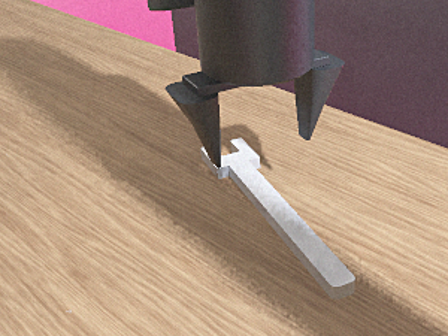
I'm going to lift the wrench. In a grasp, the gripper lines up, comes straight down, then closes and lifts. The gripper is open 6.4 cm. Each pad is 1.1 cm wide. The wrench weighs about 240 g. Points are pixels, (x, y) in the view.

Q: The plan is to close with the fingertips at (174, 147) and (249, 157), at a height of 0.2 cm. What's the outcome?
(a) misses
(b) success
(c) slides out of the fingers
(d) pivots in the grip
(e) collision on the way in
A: e
